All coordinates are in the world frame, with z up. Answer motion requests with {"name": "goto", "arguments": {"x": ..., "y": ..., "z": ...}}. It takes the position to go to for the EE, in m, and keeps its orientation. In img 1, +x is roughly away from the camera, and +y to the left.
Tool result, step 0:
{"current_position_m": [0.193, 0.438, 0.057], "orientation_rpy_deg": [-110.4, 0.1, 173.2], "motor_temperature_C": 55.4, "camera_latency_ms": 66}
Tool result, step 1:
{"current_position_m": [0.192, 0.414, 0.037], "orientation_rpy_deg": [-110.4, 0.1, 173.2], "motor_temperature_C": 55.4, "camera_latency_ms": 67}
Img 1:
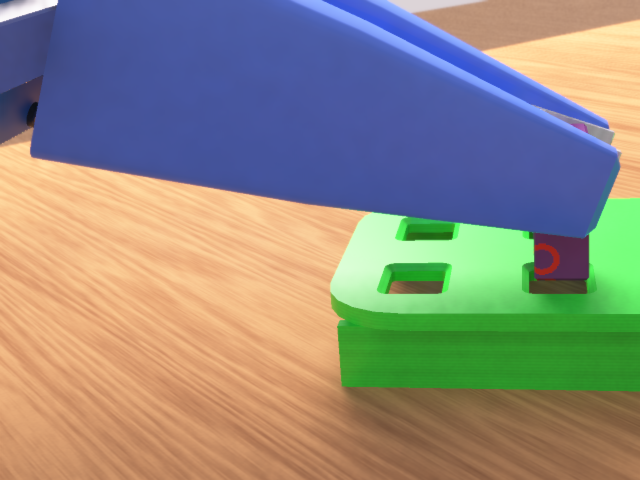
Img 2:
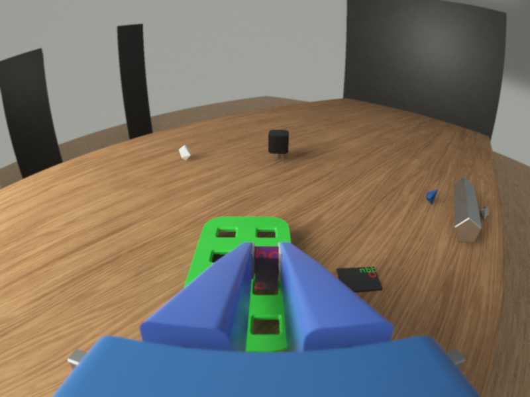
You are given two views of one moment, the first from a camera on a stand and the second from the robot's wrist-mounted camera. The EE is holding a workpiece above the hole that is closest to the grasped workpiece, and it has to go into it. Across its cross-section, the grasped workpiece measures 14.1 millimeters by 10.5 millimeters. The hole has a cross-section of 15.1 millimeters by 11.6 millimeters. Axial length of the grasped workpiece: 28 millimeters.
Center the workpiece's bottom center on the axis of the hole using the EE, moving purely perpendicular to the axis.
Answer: {"name": "goto", "arguments": {"x": 0.192, "y": 0.414, "z": 0.037}}
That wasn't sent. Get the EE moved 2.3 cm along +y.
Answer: {"name": "goto", "arguments": {"x": 0.192, "y": 0.437, "z": 0.037}}
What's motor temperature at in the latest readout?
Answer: 55.4 C
